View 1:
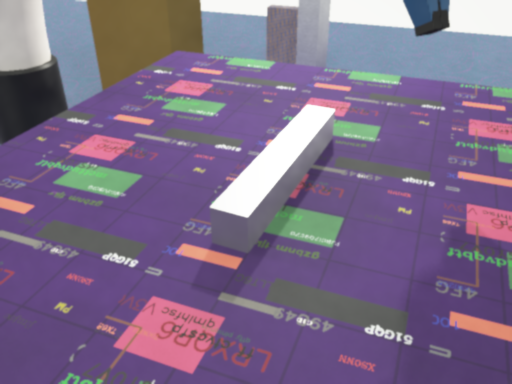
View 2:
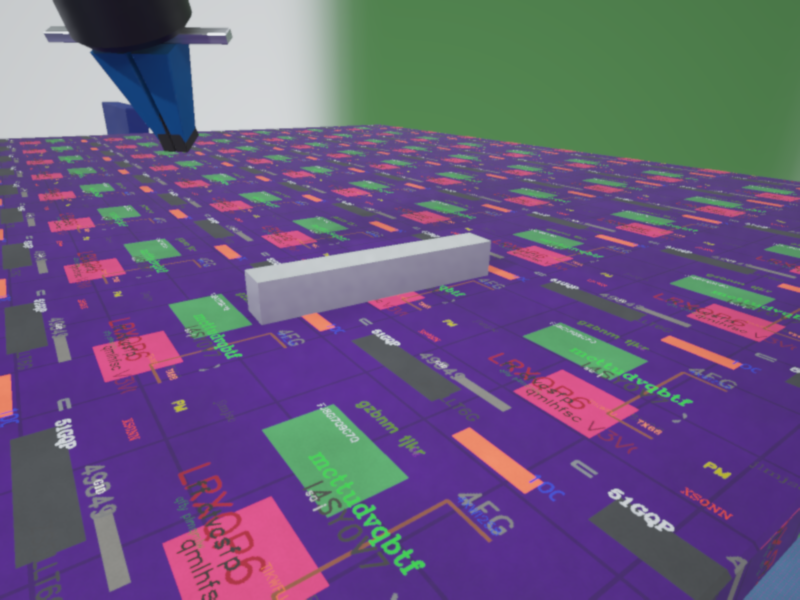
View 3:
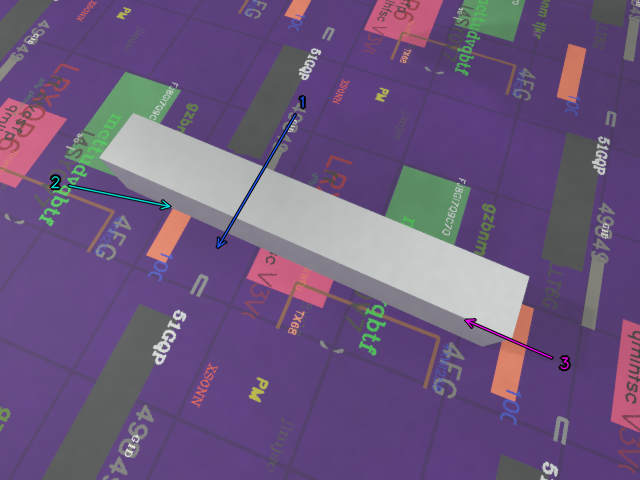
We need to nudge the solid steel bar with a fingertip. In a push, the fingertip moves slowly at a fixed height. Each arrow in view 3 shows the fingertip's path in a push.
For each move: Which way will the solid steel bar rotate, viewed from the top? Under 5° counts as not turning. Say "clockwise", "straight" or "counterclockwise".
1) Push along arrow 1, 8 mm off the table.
counterclockwise
